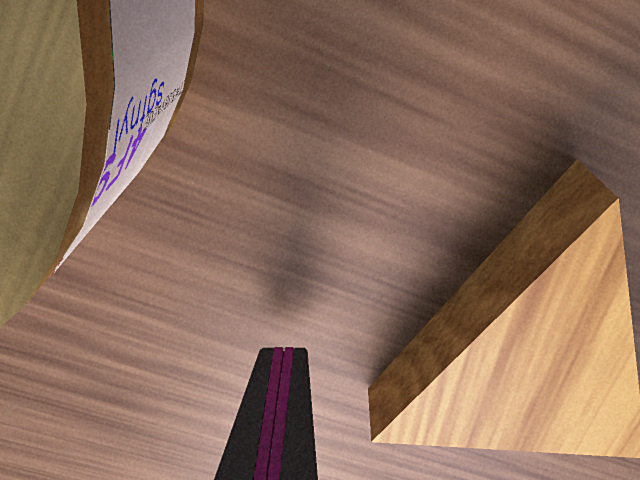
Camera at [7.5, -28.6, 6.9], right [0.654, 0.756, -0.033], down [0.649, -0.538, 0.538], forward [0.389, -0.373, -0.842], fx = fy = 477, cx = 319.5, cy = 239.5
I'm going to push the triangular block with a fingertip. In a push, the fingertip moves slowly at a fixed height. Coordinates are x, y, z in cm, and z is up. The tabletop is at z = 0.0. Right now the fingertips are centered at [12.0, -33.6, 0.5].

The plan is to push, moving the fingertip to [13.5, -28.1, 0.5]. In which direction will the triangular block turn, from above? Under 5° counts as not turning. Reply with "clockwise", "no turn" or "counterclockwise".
clockwise
